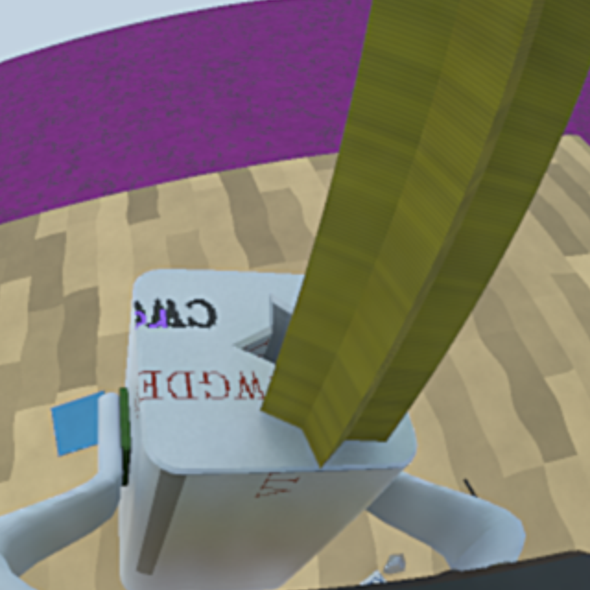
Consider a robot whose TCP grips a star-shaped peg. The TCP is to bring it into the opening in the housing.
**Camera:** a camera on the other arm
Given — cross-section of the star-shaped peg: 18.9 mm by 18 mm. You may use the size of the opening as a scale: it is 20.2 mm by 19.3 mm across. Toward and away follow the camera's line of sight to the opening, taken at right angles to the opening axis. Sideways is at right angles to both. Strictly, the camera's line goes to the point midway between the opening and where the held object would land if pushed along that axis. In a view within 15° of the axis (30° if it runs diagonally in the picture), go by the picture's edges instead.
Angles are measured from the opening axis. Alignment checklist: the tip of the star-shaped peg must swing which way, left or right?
left

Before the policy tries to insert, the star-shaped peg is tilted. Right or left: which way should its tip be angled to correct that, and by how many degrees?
Left, 2.6 degrees

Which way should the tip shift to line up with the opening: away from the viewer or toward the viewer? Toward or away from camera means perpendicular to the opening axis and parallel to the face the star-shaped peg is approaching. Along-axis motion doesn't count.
Away

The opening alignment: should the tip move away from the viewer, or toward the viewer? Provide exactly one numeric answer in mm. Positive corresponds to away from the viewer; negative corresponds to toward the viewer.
10.0
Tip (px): (325, 409)
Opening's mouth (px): (306, 347)
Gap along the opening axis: 1.1 mm
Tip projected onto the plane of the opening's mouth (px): (323, 413)
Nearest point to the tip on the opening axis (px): (308, 342)
